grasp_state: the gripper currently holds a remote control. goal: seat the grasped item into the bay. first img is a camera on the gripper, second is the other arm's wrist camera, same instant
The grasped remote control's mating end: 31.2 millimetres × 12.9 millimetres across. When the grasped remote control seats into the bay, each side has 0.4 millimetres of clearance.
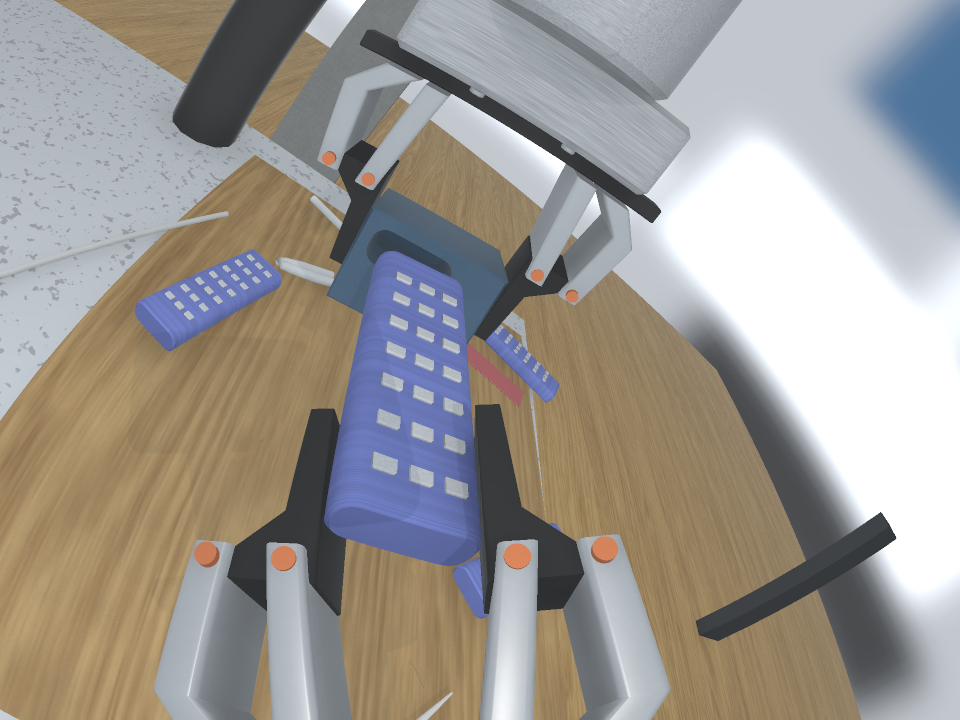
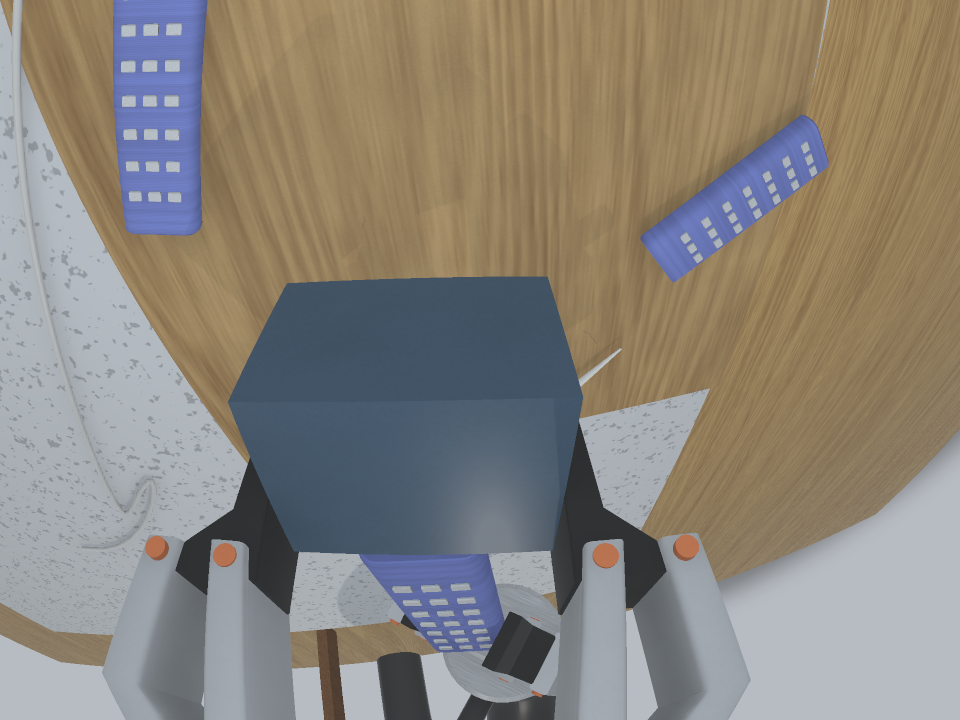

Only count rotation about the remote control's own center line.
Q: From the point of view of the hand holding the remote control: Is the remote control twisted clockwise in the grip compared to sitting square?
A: yes

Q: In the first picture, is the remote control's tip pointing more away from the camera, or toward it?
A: away
